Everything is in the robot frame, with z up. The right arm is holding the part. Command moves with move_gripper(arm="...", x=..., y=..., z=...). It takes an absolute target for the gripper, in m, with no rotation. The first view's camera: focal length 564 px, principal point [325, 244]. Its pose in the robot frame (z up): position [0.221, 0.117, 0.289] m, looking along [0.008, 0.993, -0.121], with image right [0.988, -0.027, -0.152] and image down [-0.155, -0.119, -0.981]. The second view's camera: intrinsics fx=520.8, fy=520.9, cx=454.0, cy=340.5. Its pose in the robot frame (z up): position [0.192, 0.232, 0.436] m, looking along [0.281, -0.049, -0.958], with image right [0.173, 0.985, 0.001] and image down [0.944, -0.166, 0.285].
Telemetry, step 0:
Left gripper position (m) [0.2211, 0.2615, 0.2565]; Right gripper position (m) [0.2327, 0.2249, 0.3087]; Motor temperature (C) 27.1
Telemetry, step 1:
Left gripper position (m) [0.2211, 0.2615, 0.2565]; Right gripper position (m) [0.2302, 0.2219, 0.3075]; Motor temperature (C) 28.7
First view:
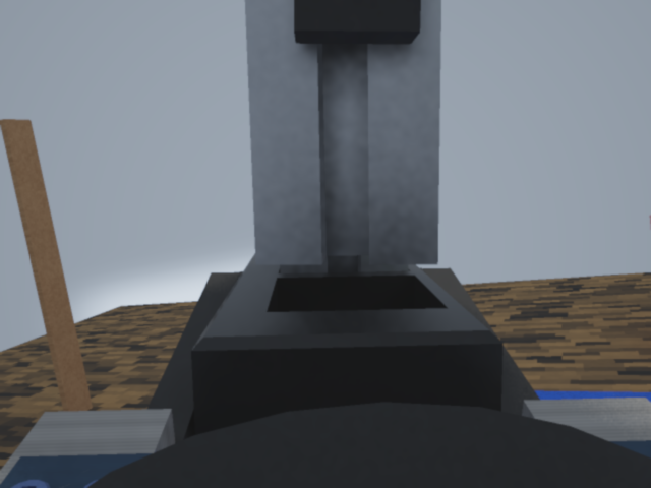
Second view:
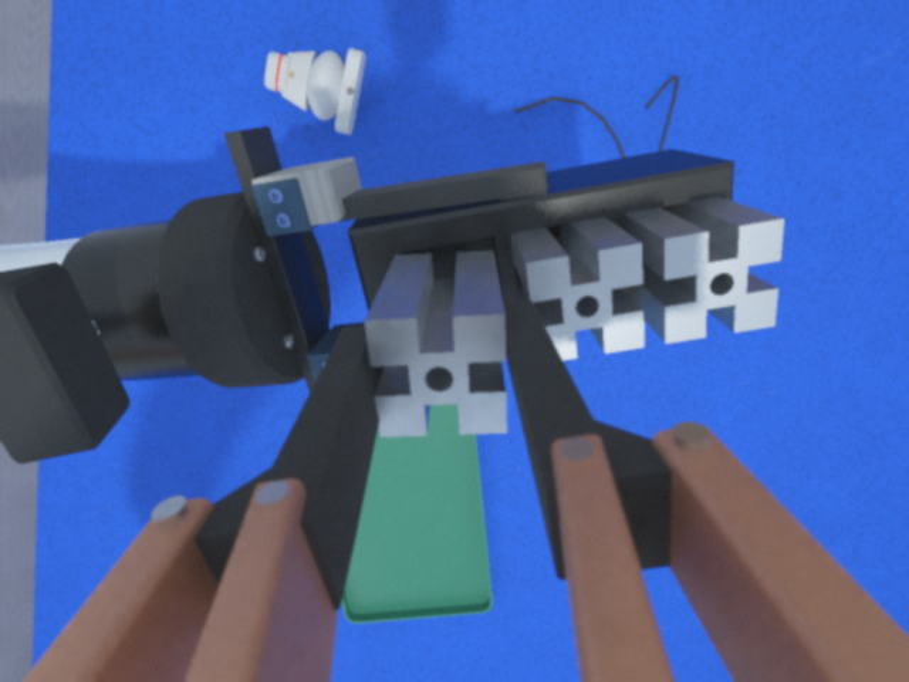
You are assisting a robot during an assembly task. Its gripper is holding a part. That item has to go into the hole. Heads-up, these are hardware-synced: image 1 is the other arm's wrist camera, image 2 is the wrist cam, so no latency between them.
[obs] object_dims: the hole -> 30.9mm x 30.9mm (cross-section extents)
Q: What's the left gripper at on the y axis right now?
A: 0.2615 m
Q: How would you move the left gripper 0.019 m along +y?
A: move_gripper(arm="left", x=0.2211, y=0.2805, z=0.2565)
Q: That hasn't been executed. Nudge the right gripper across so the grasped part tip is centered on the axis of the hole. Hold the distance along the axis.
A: move_gripper(arm="right", x=0.2305, y=0.2245, z=0.3075)
